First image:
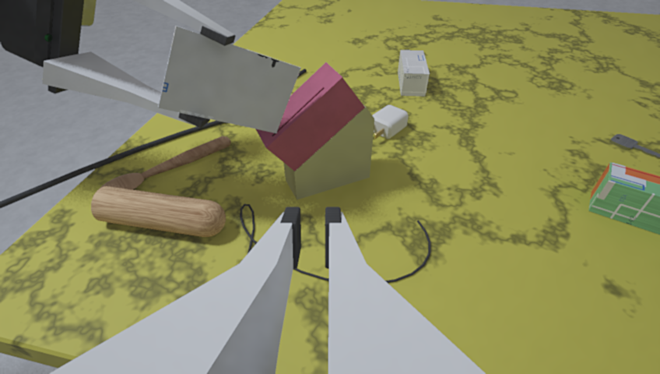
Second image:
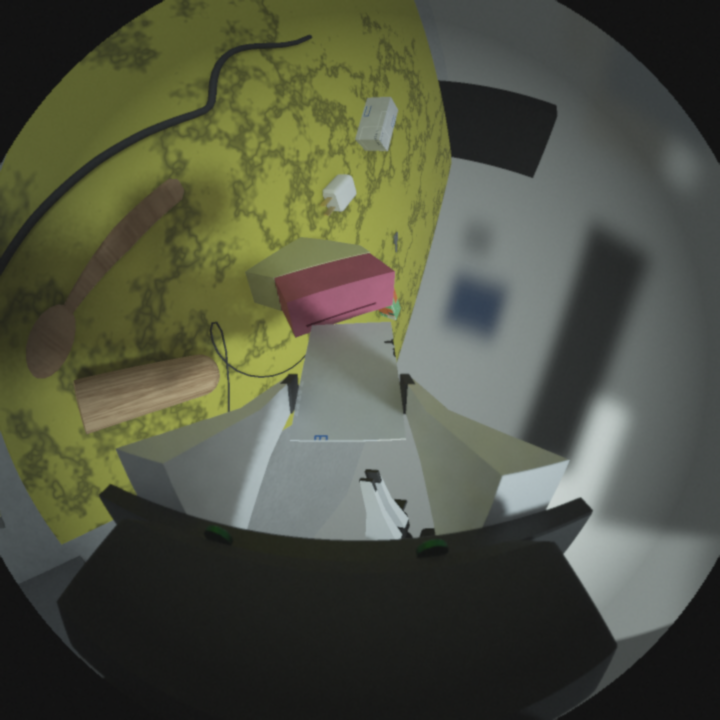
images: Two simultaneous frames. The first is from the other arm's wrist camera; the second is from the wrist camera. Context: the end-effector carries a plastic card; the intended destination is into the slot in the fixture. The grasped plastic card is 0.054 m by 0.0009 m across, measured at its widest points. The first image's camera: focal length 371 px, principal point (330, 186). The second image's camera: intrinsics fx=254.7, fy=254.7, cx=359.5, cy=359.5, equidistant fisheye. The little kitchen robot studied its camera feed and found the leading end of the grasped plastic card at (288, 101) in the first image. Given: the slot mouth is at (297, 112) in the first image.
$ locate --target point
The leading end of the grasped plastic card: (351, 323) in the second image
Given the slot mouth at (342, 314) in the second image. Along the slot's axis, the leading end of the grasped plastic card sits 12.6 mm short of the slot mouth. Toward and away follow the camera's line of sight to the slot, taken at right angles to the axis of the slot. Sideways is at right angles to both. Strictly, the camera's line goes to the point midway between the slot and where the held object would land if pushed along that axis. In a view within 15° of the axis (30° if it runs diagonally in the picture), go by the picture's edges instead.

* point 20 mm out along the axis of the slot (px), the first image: (281, 96)
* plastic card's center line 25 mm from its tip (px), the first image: (257, 93)
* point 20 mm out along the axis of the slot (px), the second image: (355, 330)
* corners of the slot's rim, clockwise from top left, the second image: (306, 325), (375, 302), (375, 304), (307, 327)
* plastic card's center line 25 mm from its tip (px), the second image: (349, 348)
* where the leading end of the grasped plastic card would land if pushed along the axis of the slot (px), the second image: (343, 313)
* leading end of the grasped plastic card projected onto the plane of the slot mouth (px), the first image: (297, 111)

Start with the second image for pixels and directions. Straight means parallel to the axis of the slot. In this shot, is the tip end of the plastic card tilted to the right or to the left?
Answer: It's tilted to the right.

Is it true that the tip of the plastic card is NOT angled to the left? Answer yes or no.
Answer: yes

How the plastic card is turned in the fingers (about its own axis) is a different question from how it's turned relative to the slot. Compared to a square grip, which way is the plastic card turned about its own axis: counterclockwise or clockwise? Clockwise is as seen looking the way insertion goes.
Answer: counterclockwise

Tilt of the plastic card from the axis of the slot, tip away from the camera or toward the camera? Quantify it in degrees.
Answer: 15.5° away

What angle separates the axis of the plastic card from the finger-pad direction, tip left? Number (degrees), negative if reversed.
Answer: 0.0

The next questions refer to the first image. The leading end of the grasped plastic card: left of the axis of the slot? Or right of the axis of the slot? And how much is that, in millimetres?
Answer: 0.4 mm right
